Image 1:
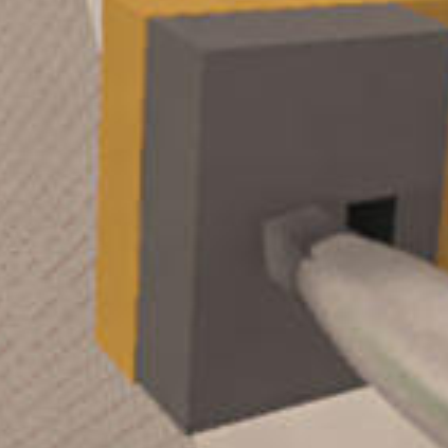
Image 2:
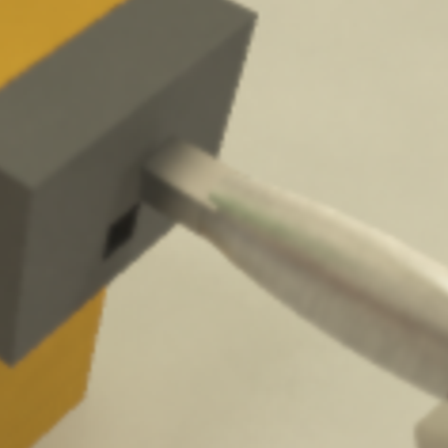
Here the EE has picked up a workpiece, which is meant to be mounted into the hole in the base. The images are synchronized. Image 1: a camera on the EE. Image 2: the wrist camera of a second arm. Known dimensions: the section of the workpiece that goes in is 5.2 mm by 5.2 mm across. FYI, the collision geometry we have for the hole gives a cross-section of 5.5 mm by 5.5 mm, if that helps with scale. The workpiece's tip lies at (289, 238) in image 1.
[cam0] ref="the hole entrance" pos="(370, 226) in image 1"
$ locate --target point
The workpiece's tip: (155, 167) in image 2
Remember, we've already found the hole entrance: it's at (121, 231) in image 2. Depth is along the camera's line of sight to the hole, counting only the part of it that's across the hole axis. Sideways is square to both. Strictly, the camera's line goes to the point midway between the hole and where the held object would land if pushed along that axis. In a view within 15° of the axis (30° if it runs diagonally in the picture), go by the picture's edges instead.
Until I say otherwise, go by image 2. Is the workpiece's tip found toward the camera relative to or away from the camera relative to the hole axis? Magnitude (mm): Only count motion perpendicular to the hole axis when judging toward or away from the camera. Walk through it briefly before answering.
Image 2: leading end at (155, 167), hole at (121, 231)
Image 1: leading end at (289, 238), hole at (370, 226)
Let g be the gap along the axis, d the offset away from image 2's camera, and s the offset downward in image 2
s ≈ -7.4 mm
In image 2 it looks -0.7 mm out along the axis: 0.94 g + 0.35 d + 0.01 s = -0.7
In image 1 it looks 4.7 mm across the axis (down is positive): -0.98 d + 0.19 s = 4.7
Solving: g = 1.7 mm, d = -6.2 mm
So: Toward, 6.2 mm
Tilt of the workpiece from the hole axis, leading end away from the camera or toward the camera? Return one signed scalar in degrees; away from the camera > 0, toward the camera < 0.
0
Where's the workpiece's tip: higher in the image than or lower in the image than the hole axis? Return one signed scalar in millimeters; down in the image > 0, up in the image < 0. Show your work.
Leading end at (155, 167), hole at (121, 231)
Gap along the axis ≈ 1.6 mm
Pushed straight in, it lands at (142, 159)
Its miss has a component of 72.7 px up in the image
Scale that way ≈ 9.77 px/mm
Offset = 72.7 / 9.77 = 7.4 mm
So: -7.4
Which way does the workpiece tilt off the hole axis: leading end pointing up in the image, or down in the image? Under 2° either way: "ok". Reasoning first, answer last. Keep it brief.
Leading end at (155, 167)
30 mm back along its center line: (419, 322)
If it were straight, that would be at (417, 325)
The difference has a component of 3.9 px up in the image
At about 11.36 px/mm, that's 3.9 / 11.36 = 0.3 mm
Its rear end leans asin(0.3 / 30) = 1° that way, so its leading end points down in the image
So: ok
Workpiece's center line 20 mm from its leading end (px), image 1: (414, 331)
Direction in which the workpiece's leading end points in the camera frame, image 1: [-0.60, -0.26, 0.76]
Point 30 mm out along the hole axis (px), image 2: (361, 386)
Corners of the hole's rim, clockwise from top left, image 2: (108, 227), (140, 200), (132, 236), (101, 262)
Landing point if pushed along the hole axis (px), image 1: (281, 231)
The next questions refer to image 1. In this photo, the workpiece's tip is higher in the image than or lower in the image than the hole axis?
Lower
